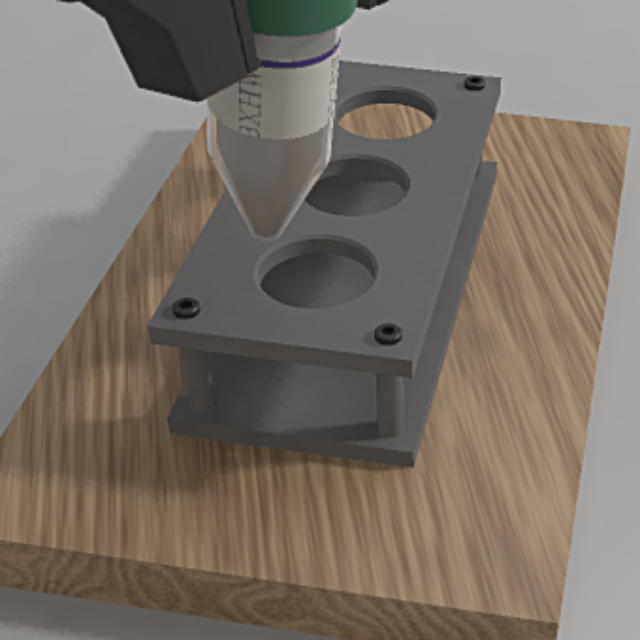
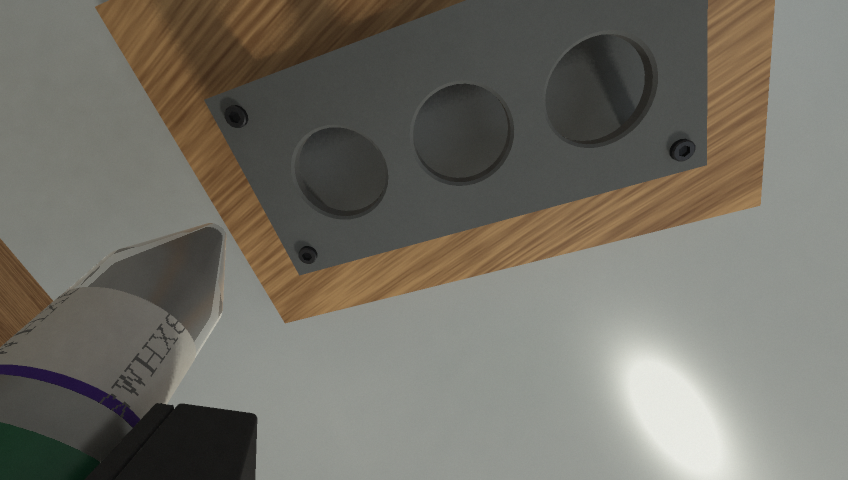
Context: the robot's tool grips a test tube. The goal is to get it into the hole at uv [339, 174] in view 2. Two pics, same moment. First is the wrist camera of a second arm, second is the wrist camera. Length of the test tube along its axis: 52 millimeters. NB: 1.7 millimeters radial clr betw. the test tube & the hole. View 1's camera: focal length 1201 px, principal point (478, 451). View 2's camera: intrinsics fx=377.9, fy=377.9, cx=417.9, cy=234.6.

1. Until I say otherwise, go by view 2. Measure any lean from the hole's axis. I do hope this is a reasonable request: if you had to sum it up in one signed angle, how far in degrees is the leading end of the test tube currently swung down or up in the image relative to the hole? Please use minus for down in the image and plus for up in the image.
+9°
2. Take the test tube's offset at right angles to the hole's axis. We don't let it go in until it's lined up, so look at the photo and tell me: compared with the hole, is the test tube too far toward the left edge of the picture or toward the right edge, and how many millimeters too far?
Toward the left edge, 20.2 mm
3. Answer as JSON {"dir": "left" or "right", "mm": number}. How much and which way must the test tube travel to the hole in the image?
{"dir": "right", "mm": 20.2}
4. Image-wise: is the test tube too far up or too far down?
Too far down
